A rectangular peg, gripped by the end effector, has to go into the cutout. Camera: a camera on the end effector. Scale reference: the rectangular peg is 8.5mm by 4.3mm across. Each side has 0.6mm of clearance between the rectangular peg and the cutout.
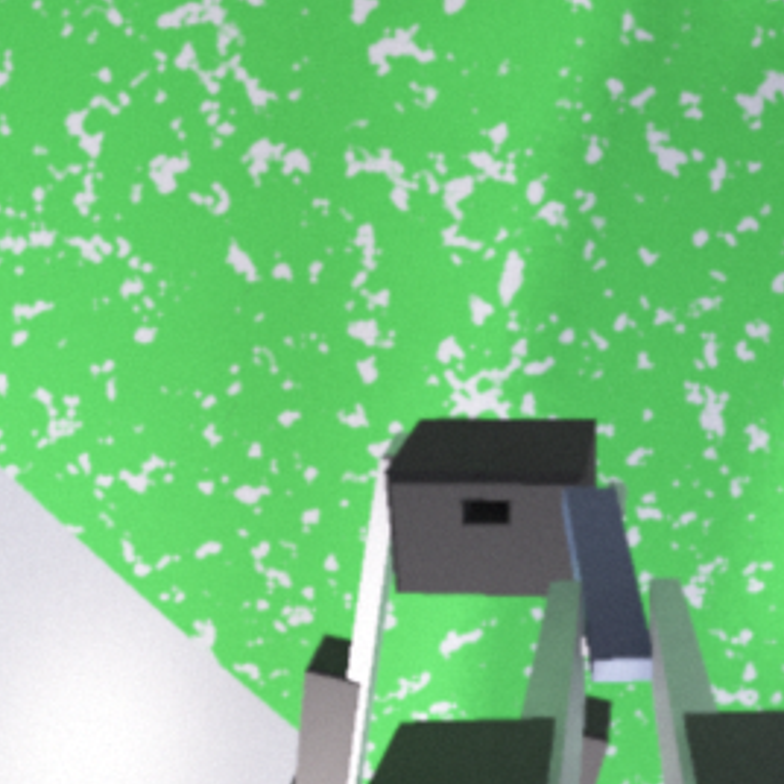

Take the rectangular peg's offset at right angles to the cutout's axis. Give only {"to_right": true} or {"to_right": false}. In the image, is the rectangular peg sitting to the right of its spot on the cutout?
{"to_right": true}
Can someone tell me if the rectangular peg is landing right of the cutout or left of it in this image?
It's landing right of it.
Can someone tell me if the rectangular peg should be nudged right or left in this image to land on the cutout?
It should be nudged left.
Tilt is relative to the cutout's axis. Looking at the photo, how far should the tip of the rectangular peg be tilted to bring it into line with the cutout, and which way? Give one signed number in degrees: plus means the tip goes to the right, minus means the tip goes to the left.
15°
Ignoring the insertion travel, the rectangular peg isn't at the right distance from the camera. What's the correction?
Move it farther from the camera.
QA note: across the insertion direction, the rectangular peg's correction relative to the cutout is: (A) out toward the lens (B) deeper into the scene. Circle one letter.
B
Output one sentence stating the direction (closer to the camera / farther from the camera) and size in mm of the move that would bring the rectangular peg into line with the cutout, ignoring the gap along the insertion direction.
Move it 19.9 mm farther from the camera.
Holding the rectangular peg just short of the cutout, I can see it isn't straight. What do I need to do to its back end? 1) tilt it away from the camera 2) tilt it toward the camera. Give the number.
2
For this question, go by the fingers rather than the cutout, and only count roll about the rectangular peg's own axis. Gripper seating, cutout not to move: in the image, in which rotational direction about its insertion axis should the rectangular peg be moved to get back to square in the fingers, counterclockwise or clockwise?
Counterclockwise
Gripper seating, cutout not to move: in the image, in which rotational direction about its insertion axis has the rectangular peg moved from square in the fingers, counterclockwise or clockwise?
Clockwise
